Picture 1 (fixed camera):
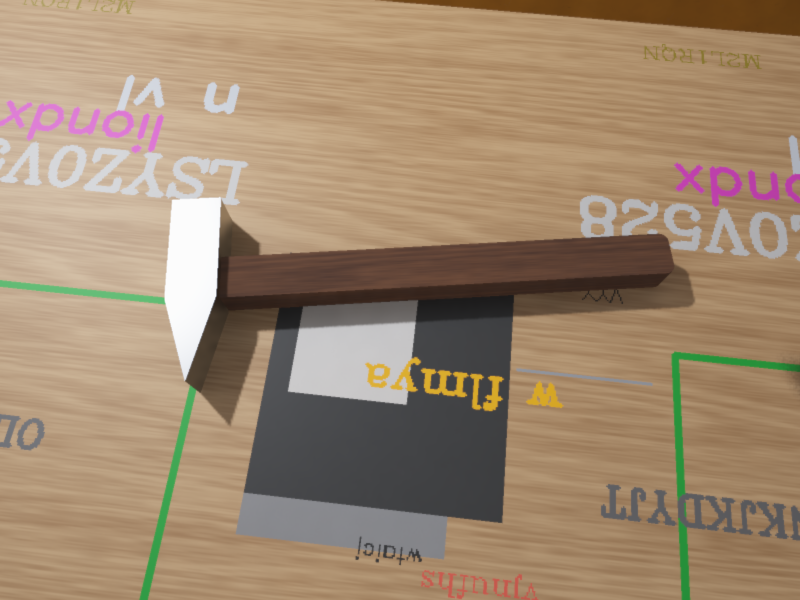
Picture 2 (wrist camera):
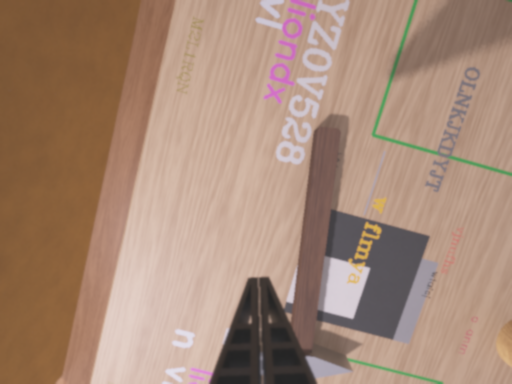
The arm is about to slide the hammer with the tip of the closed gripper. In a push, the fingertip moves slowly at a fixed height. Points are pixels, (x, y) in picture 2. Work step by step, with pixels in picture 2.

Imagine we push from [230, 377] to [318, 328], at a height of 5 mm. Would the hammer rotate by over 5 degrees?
Center of mass: [298, 343]
The line of the push goes through the center of mass.
That leaves almost no lever to turn it.
Answer: No.
